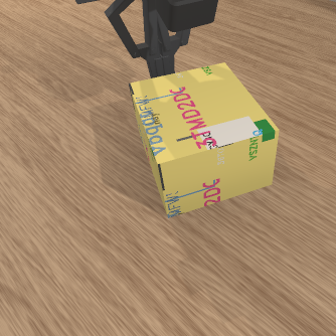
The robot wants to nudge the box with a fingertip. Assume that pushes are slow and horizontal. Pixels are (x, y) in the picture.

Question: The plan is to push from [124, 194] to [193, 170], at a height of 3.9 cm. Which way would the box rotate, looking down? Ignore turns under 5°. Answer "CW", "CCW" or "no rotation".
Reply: CCW
